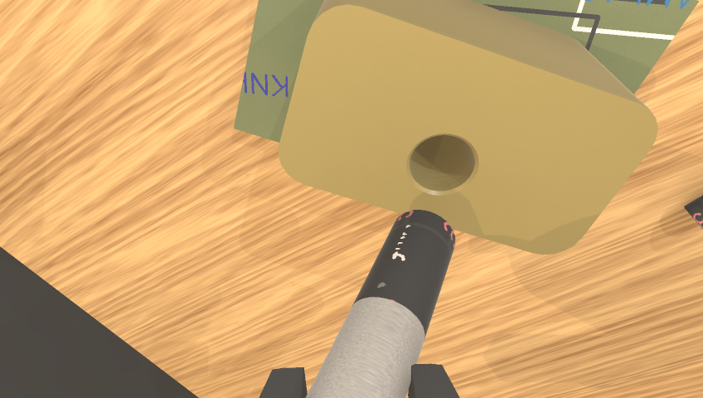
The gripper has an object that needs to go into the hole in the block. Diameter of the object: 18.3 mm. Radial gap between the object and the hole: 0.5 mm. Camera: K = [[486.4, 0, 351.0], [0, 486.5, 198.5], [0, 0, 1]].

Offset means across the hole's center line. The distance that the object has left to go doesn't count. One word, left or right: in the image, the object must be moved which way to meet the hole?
right
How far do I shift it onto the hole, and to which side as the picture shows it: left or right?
7.7 mm to the right
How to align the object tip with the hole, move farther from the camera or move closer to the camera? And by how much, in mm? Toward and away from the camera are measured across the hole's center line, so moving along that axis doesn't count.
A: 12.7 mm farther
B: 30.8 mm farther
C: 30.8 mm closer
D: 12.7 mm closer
D
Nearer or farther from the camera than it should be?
farther
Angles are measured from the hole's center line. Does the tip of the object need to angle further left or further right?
Further left
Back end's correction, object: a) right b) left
a
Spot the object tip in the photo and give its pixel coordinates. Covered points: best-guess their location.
(424, 235)
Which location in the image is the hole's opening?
(442, 165)
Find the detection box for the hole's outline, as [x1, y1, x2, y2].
[409, 136, 475, 192]
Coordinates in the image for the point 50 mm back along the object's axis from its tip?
(364, 379)
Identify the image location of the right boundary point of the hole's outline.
(475, 161)
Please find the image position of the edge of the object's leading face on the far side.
(427, 259)
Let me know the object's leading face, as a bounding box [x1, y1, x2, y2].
[393, 209, 455, 260]
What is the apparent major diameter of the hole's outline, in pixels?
66 px
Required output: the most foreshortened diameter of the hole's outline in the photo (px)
55 px
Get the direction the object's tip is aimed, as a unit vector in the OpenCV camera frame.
[0.36, -0.55, 0.76]
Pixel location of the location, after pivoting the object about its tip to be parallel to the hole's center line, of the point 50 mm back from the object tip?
(437, 390)
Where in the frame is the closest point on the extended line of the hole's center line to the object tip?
(447, 195)
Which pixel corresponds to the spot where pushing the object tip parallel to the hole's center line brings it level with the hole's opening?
(421, 203)
